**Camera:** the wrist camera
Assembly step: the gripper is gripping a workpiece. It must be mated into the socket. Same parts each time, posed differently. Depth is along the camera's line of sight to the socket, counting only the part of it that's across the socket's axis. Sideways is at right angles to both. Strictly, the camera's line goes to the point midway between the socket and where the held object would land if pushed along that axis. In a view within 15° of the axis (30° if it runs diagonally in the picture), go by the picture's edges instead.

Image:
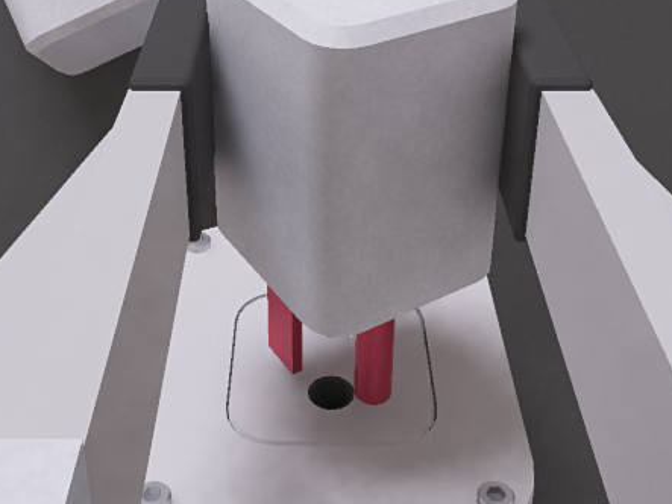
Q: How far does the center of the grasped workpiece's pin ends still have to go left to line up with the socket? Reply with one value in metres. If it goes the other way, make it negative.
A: +0.0022

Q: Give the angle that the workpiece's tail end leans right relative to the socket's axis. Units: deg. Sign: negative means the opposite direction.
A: 0

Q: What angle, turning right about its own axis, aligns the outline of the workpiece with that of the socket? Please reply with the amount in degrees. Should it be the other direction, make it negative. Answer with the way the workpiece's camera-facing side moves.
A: -32

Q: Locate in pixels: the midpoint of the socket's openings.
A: [330, 360]

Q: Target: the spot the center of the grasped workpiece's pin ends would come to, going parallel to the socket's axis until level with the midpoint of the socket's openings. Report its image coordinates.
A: [346, 381]

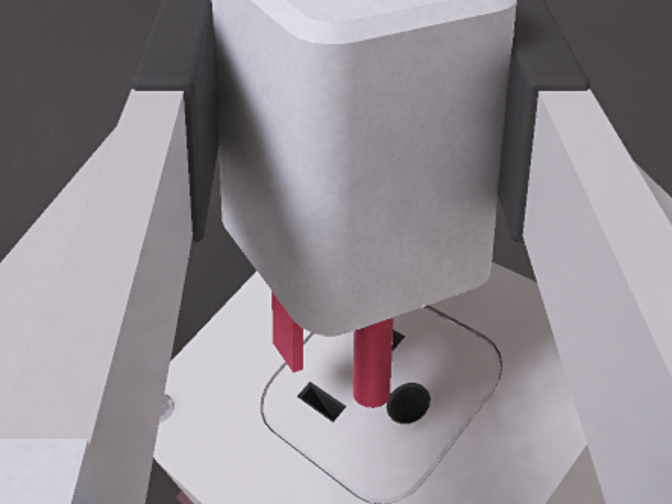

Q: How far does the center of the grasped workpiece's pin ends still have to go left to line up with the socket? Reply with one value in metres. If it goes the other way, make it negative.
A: -0.0021

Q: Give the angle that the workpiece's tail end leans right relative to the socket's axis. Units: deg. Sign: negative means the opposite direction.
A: +24

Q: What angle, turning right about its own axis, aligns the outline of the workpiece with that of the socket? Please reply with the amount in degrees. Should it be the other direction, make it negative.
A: +16

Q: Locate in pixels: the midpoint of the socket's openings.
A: [376, 382]

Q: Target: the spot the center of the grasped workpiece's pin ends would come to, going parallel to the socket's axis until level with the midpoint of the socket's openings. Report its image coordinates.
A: [367, 398]
